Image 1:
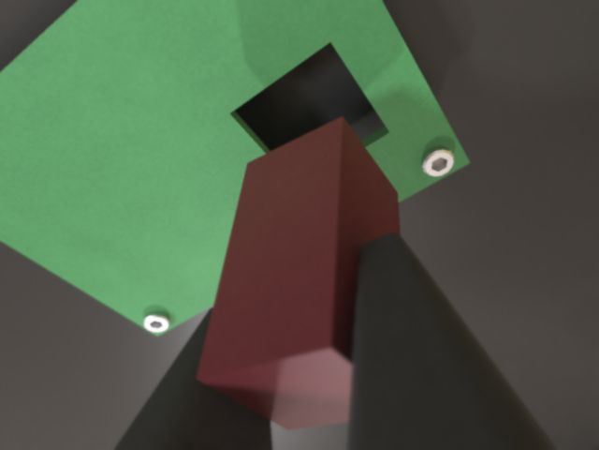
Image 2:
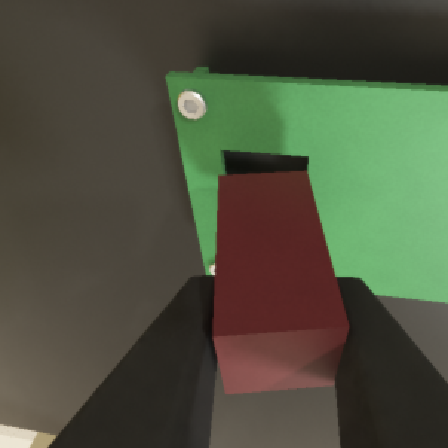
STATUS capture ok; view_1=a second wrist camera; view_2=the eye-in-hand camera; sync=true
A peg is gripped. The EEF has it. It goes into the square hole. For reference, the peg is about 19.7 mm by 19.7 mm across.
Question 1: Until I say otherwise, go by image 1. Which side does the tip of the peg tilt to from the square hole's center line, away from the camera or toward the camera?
Toward

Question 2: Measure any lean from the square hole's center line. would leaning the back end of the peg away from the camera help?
no

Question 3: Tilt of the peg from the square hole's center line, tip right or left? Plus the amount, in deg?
12° right

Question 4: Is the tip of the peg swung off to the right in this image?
Yes.

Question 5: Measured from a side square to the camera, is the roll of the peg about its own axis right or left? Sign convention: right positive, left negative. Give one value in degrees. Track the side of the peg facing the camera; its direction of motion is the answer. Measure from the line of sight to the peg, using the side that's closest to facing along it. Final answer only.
-36

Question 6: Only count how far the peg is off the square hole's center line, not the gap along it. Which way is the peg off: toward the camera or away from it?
Away from the camera, 4.3 mm.
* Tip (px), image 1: (323, 178)
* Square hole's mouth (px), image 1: (312, 123)
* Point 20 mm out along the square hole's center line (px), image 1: (326, 185)
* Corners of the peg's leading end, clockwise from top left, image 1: (247, 162), (342, 116), (397, 192), (308, 226)
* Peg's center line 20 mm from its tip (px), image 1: (316, 268)
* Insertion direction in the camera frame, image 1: [-0.09, -0.66, 0.75]
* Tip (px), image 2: (263, 207)
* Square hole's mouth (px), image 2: (264, 189)
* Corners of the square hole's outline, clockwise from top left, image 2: (219, 149), (308, 156), (303, 224), (227, 216)
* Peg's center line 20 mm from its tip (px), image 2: (270, 271)
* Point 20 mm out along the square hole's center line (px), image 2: (251, 241)
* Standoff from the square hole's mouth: 12.1 mm
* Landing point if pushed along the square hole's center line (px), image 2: (271, 178)
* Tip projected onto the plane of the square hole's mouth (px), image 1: (315, 142)

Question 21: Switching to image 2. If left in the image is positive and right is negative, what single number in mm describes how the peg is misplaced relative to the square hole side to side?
-0.9 mm
